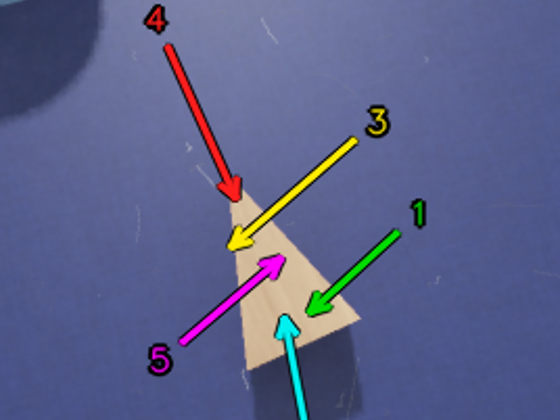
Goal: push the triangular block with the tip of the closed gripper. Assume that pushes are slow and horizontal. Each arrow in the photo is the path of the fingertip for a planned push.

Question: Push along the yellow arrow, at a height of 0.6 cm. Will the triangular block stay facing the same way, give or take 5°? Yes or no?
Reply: No
